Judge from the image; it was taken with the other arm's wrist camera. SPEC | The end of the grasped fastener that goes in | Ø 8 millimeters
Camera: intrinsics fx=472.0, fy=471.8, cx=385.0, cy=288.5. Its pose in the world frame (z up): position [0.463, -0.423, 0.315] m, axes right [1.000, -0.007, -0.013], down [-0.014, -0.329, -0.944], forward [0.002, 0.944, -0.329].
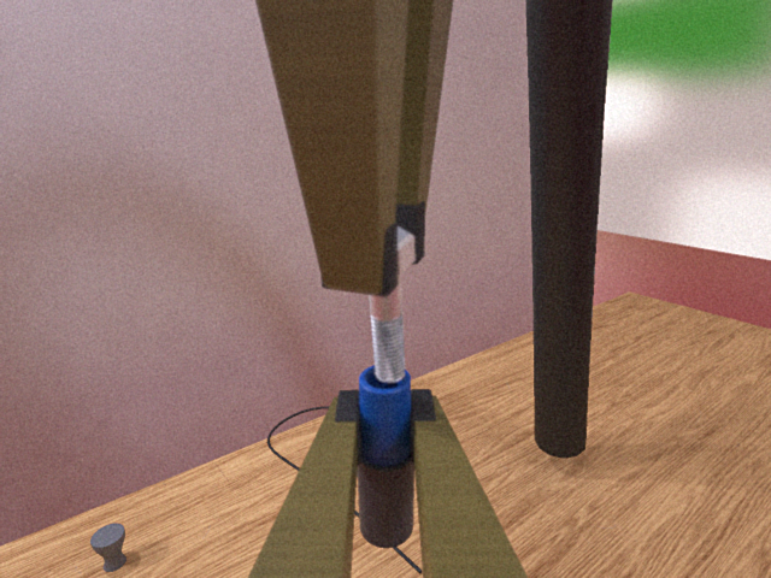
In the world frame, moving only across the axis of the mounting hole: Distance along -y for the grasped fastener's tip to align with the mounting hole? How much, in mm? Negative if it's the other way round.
-0.6

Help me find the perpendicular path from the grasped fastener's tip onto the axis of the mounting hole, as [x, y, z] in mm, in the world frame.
[-1.5, 0.6, 0.1]

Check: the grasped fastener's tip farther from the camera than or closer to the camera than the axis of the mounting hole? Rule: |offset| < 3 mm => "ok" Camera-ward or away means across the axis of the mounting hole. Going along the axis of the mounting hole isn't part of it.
ok
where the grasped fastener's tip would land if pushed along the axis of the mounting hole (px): x=390, y=378
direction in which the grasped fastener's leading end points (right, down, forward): [0.06, 0.85, 0.52]

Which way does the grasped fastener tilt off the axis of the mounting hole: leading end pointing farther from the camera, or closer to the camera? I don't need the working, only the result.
farther

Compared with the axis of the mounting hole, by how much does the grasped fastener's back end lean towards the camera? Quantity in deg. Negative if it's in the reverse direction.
7
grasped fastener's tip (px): x=390, y=373
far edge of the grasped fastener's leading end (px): x=390, y=363

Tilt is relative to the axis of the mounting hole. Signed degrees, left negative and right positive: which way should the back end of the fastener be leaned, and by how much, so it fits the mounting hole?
+3°

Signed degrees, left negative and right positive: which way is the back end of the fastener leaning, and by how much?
-3°
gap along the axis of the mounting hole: 1.6 mm

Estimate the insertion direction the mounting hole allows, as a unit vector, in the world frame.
[0.00, 0.08, -1.00]
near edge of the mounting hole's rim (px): x=384, y=387

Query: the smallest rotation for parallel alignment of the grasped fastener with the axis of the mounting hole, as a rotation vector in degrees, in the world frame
[-7, 3, 0]
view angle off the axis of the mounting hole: 56°
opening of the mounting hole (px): x=384, y=377
